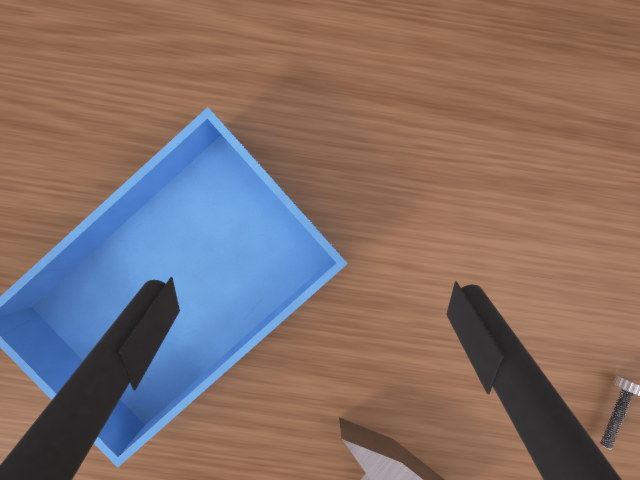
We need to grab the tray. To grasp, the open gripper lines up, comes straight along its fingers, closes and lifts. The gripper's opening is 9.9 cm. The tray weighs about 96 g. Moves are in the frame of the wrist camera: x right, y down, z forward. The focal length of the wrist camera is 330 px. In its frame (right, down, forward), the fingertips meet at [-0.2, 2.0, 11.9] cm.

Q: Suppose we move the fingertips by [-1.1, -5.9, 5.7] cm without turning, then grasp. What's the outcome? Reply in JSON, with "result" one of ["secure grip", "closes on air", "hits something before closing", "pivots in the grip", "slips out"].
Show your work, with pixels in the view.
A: Open fingertips: [201, 165] and [386, 169]
Their height above the table: 1.9 cm
Way in: clear.
The fingers overlap it by 1.6 cm from their tips.
Width at the pads: 2.0 cm
Once gripped, the pads press on it head-on.
Weight: about 96 g
Center of mass: [178, 284]
The pads can hold that.
Answer: {"result": "secure grip"}
